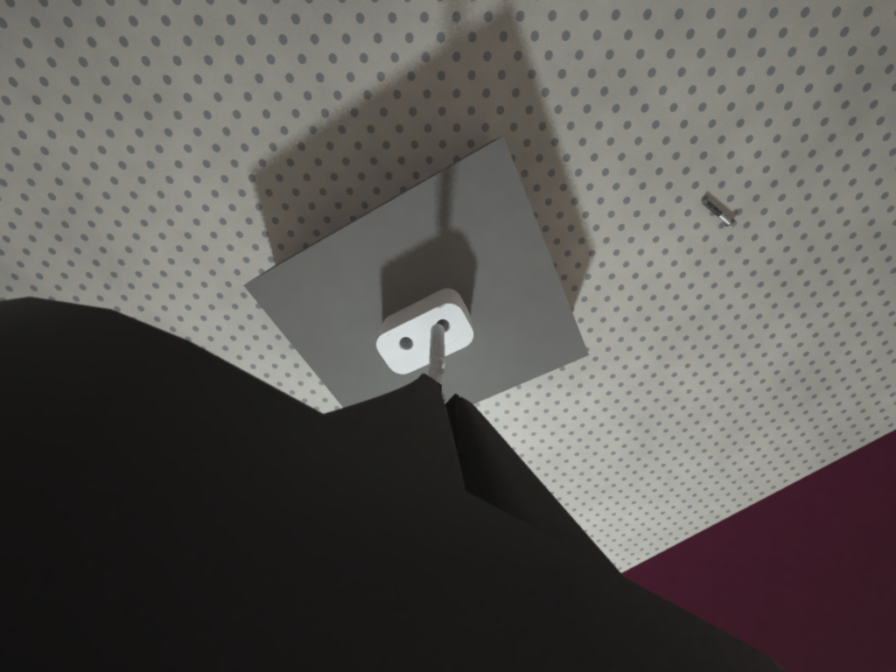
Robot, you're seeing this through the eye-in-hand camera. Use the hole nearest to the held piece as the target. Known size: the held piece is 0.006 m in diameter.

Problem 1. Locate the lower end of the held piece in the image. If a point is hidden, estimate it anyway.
(437,329)

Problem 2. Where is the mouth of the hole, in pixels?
(442,325)

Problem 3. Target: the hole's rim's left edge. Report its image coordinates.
(435,325)

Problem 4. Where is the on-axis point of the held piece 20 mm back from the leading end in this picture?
(437,351)

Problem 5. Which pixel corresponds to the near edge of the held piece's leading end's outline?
(437,324)

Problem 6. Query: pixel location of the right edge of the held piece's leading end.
(442,329)

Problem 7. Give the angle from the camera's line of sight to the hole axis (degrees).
25

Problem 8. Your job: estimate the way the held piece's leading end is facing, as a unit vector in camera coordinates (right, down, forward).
[-0.02, -0.44, 0.90]

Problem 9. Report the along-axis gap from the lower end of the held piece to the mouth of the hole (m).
0.0071

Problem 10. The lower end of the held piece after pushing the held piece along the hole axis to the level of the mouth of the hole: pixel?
(437,322)

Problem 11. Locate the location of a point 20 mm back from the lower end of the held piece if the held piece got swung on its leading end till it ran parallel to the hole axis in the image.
(437,351)

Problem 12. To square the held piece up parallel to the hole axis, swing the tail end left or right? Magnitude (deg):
0°

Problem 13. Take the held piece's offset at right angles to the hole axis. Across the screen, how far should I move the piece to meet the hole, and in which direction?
2.4 mm to the right

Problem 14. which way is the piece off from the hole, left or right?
left
